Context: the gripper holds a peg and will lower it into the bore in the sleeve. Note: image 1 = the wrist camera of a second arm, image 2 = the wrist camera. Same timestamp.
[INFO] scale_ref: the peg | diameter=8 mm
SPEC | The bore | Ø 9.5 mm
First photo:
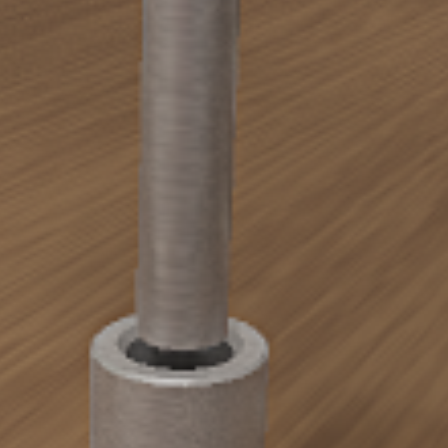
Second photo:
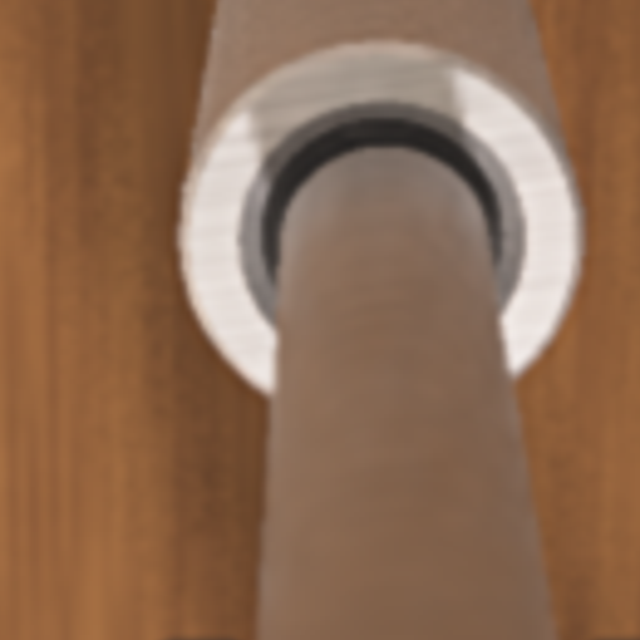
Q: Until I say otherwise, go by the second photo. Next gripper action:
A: It's lined up and straight, so push it straight in.
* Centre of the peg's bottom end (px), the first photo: [181, 340]
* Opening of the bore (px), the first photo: [180, 342]
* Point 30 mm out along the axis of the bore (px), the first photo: [187, 6]
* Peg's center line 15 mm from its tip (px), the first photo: [186, 178]
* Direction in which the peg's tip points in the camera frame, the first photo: [-0.05, 0.95, 0.31]
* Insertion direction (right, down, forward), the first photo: [-0.04, 0.95, 0.32]
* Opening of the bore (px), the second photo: [382, 241]
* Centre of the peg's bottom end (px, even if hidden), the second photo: [384, 241]
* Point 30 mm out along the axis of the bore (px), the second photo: [394, 536]
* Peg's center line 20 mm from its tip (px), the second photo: [393, 414]
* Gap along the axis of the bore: 0 mm
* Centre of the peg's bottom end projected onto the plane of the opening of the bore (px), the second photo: [384, 239]
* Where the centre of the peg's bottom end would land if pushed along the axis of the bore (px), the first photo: [181, 342]

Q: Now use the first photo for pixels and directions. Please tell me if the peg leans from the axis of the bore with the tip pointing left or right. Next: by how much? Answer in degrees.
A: 0 deg

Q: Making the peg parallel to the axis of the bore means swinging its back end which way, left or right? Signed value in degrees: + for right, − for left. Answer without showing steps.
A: 0
